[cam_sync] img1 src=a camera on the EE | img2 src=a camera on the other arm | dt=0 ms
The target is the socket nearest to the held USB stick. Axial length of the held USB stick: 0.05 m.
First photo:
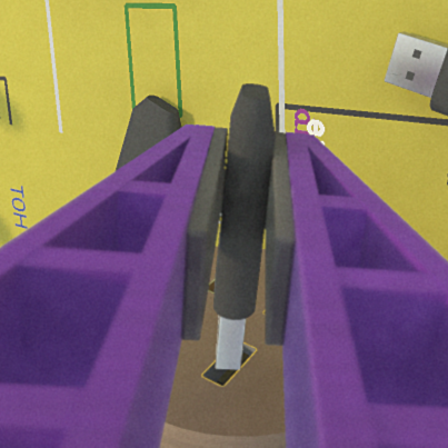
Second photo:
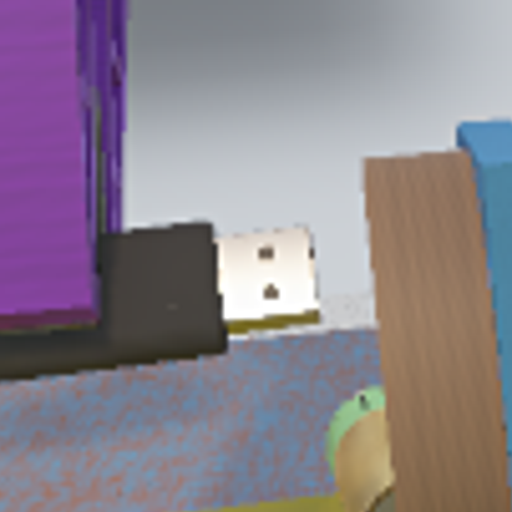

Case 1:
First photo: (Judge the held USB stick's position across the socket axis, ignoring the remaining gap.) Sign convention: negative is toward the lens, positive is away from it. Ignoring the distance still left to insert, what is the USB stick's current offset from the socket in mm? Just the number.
-5
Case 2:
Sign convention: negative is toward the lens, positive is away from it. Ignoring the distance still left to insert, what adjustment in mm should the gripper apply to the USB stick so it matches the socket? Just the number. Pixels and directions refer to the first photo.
5
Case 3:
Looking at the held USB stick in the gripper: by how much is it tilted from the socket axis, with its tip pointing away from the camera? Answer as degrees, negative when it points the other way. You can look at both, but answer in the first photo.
-1
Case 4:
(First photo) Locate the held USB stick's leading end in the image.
[228, 347]
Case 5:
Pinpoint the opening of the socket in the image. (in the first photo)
[230, 362]
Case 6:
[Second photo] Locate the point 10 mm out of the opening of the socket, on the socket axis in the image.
[298, 313]
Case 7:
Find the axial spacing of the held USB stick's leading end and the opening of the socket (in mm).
7 mm
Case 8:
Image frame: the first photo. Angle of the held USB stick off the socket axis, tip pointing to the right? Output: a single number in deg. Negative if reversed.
-1
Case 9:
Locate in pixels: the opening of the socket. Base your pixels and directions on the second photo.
[376, 305]
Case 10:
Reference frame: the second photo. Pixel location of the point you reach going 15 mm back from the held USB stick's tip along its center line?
[197, 289]
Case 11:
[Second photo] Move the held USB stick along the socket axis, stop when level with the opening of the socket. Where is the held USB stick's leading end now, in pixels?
[373, 268]
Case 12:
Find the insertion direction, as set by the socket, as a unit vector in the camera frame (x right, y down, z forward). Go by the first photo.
[-0.10, 0.95, 0.28]
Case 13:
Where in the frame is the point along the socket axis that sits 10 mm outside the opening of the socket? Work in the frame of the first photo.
[234, 319]
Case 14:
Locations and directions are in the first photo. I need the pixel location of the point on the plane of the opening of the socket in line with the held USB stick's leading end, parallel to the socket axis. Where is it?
[225, 379]
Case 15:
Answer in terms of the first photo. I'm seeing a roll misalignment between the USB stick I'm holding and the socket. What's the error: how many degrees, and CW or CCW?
33° CCW
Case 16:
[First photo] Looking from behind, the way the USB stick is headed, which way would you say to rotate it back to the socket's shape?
Clockwise.
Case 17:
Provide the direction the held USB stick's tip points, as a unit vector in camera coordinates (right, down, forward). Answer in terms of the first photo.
[-0.12, 0.96, 0.26]
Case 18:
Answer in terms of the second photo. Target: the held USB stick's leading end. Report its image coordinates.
[315, 274]
